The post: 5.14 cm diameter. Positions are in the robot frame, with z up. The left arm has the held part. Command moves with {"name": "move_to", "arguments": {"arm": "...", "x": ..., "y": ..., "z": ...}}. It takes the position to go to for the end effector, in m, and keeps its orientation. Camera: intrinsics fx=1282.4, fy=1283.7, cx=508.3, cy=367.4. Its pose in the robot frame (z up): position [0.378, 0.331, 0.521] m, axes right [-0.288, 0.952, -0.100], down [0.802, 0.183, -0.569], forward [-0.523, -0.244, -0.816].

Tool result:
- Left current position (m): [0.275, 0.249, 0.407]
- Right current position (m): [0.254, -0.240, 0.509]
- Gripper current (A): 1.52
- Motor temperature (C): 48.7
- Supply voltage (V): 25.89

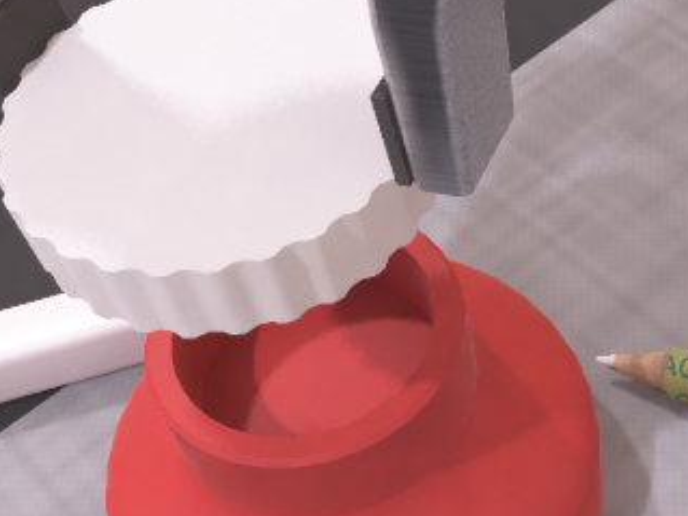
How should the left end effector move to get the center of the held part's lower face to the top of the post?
{"name": "move_to", "arguments": {"arm": "left", "x": 0.275, "y": 0.249, "z": 0.371}}
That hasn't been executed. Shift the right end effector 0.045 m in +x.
{"name": "move_to", "arguments": {"arm": "right", "x": 0.299, "y": -0.240, "z": 0.509}}
